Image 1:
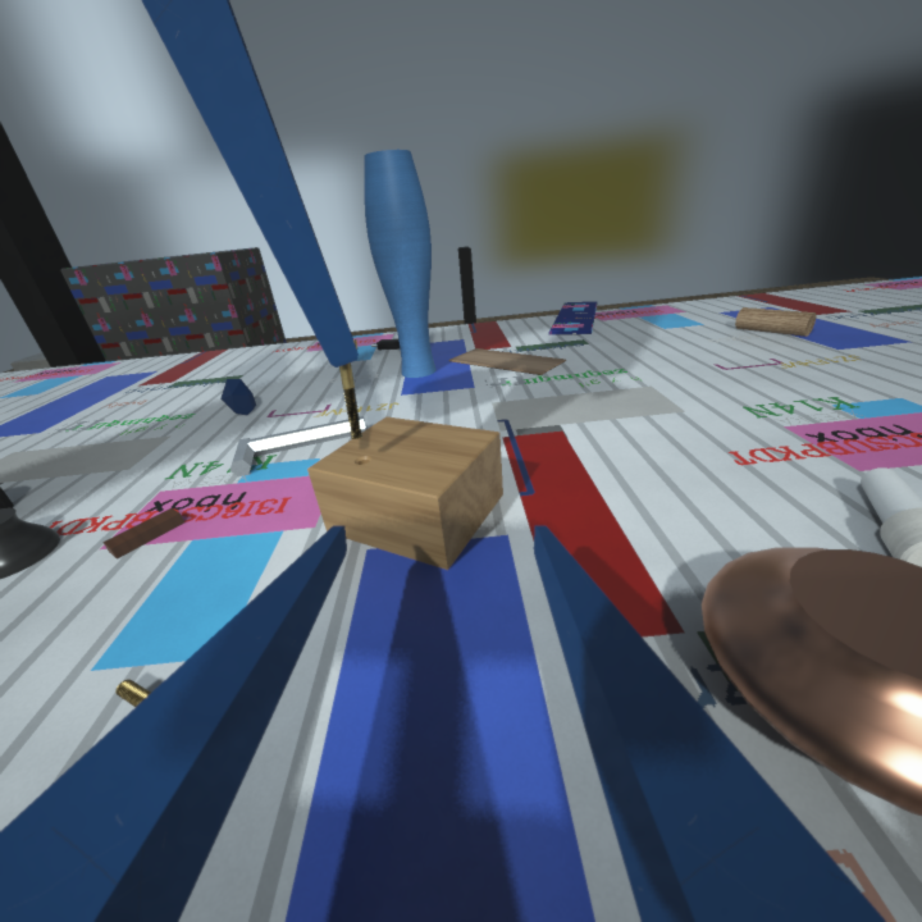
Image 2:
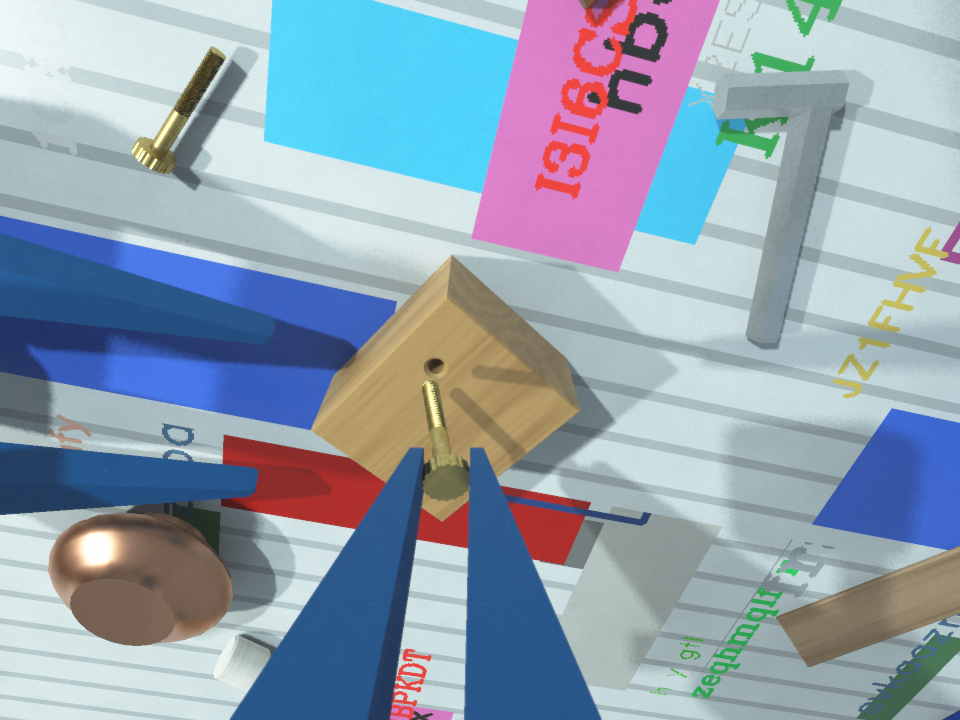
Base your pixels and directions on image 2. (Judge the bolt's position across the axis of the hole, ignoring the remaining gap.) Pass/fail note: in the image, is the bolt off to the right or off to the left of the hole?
Off to the left
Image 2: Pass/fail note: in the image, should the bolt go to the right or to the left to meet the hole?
To the right
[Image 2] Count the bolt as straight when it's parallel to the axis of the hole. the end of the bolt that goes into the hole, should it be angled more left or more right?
right
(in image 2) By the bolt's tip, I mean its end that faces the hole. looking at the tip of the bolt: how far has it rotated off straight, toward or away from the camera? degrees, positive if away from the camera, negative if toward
-2°
